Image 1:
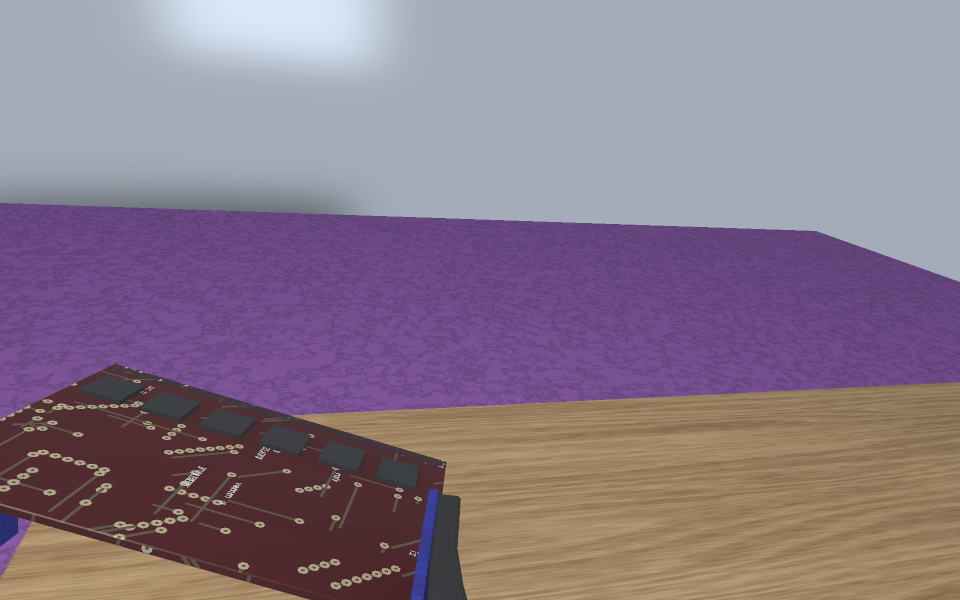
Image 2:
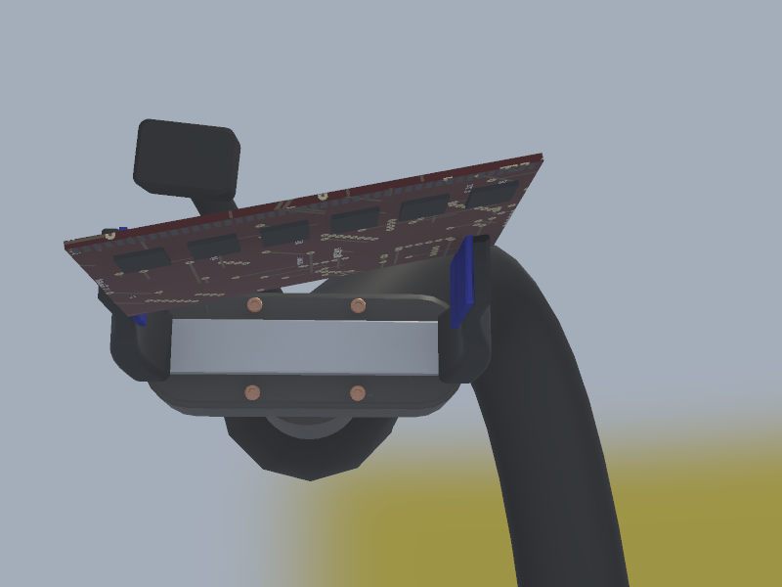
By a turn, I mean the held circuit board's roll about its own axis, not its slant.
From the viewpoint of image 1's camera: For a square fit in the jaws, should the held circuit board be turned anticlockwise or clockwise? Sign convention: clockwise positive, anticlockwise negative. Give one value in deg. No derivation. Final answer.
-11.9
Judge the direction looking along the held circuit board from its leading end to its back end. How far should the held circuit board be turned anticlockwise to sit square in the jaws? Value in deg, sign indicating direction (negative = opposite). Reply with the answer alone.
-11.9
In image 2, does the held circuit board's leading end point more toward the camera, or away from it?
toward
